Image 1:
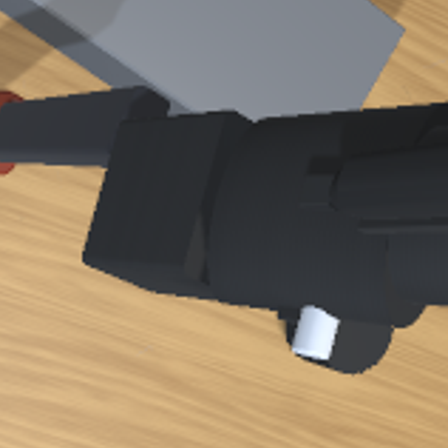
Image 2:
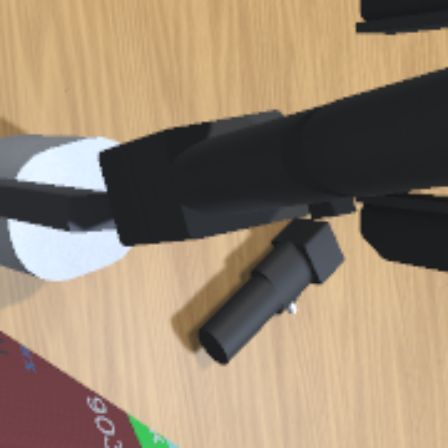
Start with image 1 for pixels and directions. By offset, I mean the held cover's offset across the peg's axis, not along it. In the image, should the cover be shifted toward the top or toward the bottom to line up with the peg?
Toward the top

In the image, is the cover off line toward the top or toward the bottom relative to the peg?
Toward the bottom

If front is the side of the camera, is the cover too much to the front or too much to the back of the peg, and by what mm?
Too much to the front, 0.8 mm.

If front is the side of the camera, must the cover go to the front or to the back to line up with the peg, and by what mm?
To the back, 0.8 mm.

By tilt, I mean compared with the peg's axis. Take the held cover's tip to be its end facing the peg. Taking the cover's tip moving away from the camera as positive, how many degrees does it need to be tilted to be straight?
16°

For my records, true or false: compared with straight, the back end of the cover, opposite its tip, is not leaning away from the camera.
False

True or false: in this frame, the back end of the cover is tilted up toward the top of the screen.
True

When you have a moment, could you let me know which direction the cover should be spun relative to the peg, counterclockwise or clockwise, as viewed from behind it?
Clockwise

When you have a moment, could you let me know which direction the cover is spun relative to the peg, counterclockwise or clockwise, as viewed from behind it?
Counterclockwise
